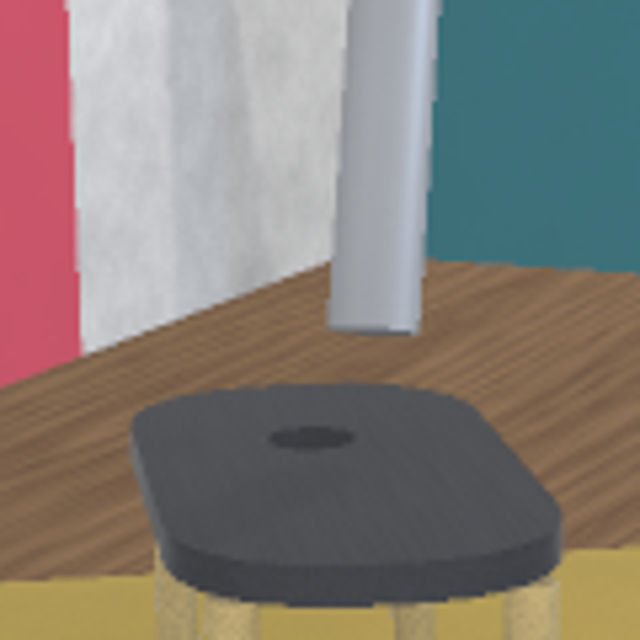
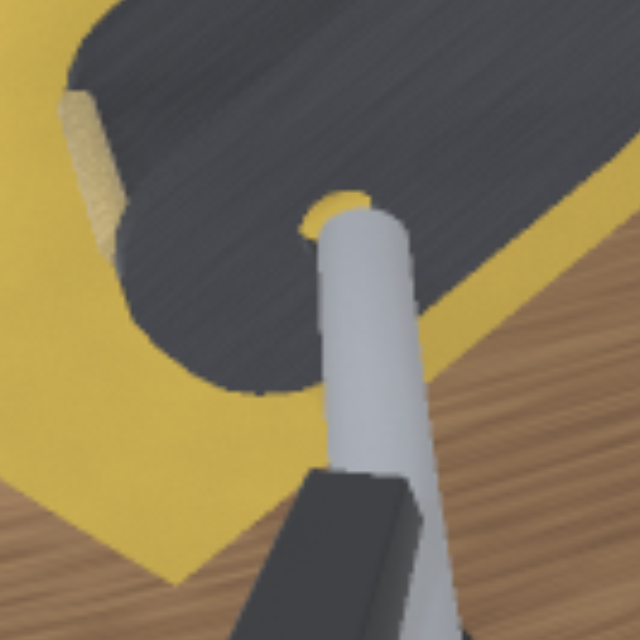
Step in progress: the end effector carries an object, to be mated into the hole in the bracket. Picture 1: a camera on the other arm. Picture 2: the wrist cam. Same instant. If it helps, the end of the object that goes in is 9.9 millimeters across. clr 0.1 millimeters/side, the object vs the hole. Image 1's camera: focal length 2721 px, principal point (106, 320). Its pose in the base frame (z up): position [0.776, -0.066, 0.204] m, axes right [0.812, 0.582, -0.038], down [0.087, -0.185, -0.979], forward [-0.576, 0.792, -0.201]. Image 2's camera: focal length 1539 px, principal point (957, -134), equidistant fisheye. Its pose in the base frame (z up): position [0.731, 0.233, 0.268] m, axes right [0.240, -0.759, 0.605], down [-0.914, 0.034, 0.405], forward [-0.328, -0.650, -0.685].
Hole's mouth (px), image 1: (311, 438)
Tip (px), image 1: (373, 331)
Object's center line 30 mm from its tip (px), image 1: (390, 57)
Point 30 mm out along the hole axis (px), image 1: (304, 167)
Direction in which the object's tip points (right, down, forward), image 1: [-0.07, 0.99, -0.08]
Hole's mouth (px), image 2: (341, 226)
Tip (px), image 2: (363, 243)
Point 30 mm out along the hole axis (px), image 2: (438, 395)
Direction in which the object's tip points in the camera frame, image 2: [-0.34, -0.47, 0.82]
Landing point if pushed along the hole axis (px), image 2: (328, 179)
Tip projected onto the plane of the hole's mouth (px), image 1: (375, 441)
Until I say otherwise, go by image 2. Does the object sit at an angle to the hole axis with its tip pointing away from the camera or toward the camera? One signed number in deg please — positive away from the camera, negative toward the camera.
3
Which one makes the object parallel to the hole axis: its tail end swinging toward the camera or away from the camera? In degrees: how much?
Away, 3°
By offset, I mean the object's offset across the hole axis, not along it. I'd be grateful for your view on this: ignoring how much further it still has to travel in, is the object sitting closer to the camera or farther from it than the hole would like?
closer
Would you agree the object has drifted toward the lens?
Yes
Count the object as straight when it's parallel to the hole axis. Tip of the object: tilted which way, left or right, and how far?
17° to the right
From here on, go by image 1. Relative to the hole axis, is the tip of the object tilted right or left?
Left
